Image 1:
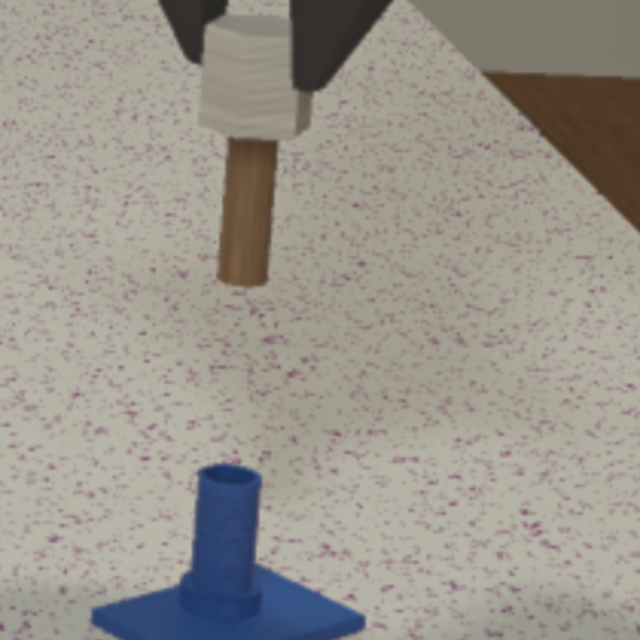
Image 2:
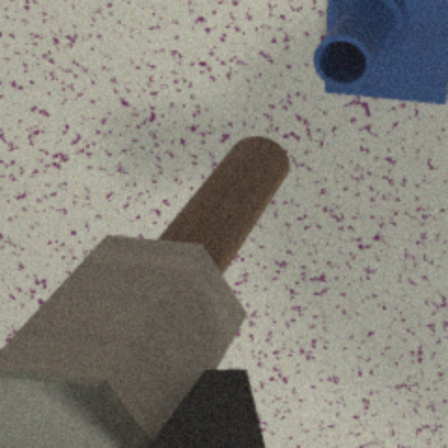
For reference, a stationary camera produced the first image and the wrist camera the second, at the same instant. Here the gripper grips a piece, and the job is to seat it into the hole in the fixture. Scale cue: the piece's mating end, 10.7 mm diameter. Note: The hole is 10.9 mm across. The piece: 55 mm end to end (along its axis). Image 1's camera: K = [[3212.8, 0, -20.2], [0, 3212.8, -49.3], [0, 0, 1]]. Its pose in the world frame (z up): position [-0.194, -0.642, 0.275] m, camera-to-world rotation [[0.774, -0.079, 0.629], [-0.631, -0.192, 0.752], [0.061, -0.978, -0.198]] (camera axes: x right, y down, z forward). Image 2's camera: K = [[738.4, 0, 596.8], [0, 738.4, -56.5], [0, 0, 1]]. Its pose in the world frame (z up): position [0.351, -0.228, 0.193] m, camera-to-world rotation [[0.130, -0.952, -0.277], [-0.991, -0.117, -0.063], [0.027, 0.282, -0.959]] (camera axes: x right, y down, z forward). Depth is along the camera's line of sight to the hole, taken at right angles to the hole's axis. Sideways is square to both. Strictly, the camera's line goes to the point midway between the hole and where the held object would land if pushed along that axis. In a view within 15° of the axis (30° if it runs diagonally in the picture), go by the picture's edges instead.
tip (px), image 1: (242,279)
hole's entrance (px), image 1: (230,475)
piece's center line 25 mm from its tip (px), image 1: (251,165)
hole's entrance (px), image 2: (342,62)
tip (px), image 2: (259,162)
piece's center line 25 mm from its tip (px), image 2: (188,259)
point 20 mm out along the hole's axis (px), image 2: (313,104)
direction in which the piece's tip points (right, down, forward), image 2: [-0.03, -0.28, 0.96]
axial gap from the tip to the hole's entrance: 42.8 mm
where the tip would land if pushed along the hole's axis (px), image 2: (334,58)
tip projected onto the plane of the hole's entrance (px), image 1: (226,471)
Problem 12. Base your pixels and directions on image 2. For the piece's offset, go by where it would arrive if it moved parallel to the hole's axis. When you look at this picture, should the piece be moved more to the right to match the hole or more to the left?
right
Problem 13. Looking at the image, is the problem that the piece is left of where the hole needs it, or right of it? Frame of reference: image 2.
It's left of it.
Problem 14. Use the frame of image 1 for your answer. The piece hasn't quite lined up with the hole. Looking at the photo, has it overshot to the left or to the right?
It has overshot to the left.
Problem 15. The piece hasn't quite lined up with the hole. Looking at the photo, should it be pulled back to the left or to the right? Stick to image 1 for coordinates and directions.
It should be pulled back to the right.
